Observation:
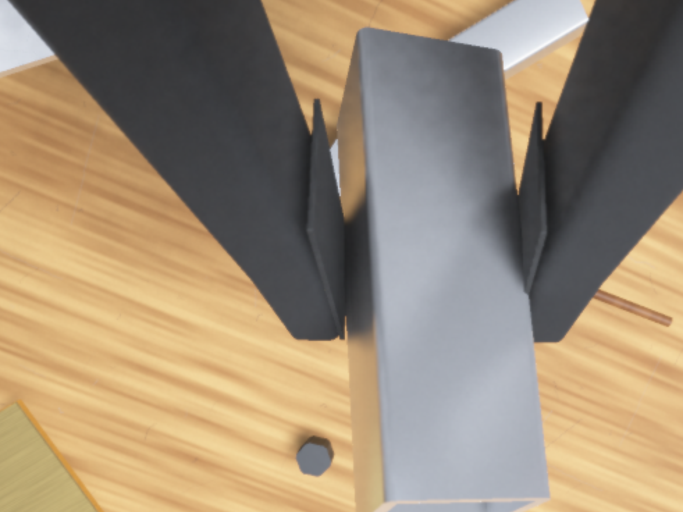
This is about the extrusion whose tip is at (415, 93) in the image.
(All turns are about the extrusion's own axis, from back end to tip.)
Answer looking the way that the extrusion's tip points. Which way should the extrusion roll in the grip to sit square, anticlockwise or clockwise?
anticlockwise

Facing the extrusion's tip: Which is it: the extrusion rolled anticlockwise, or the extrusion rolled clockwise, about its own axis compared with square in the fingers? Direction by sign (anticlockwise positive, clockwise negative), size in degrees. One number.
15.5
